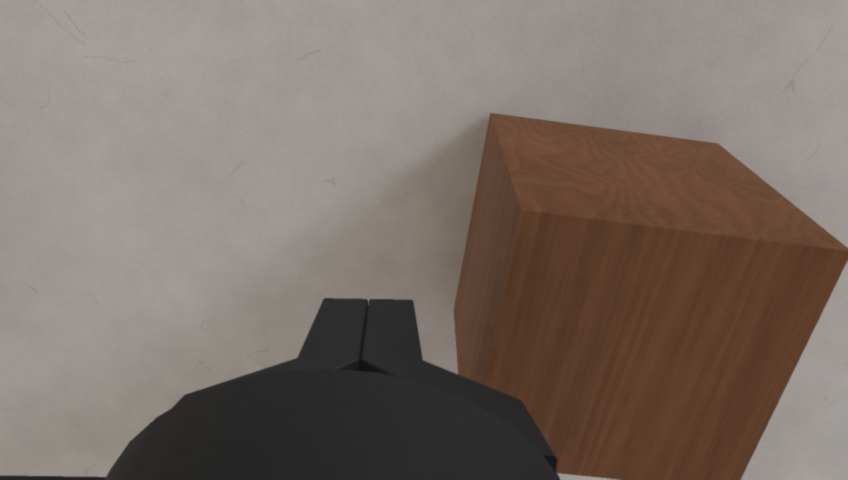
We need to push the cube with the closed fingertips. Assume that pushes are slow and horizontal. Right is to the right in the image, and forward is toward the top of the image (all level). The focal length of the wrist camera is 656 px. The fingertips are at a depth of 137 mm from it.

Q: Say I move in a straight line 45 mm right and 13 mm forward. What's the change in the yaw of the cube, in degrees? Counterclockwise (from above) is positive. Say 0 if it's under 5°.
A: -16

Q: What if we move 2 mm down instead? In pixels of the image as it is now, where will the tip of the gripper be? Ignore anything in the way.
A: (369, 328)
